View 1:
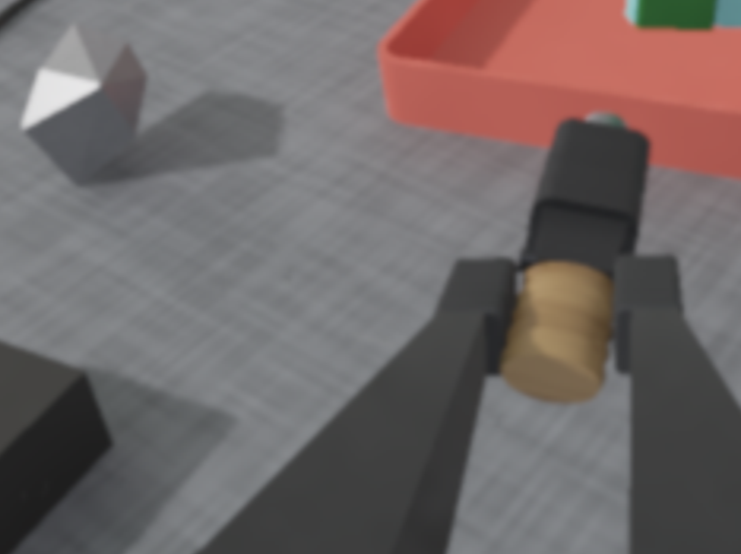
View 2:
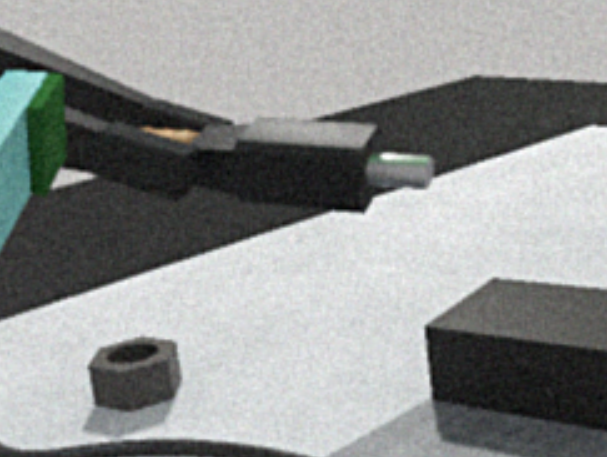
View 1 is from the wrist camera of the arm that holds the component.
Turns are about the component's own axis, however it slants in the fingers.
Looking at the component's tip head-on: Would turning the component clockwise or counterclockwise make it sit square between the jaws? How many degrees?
clockwise, 11°
